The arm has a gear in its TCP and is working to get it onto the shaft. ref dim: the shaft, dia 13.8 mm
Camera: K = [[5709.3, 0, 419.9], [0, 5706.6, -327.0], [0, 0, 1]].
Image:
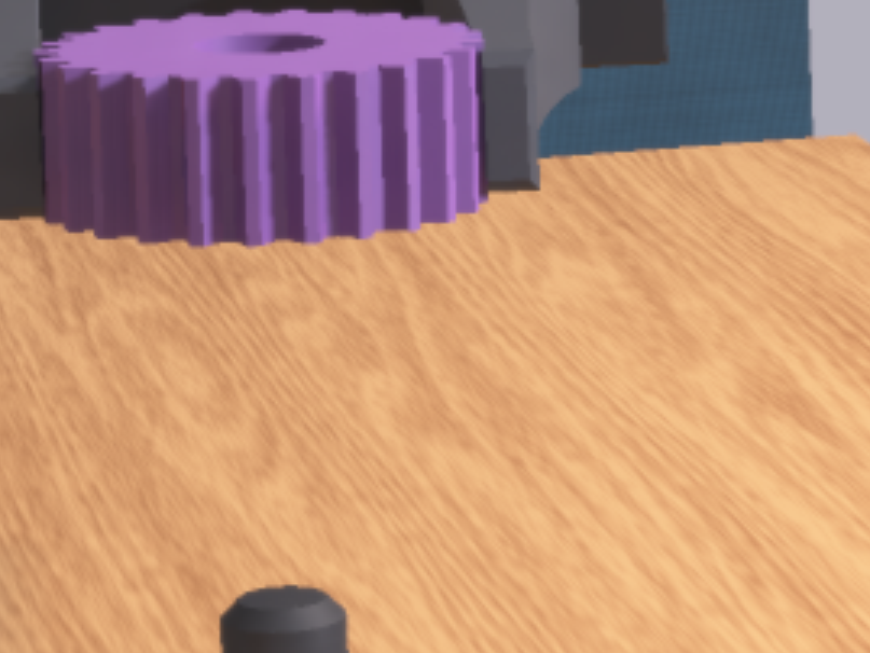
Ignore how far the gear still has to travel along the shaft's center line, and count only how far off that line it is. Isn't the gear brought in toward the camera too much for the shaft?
No

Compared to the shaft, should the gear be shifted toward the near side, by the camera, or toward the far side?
Toward the near side, 4.6 mm.

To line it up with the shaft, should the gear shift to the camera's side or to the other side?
the camera's side
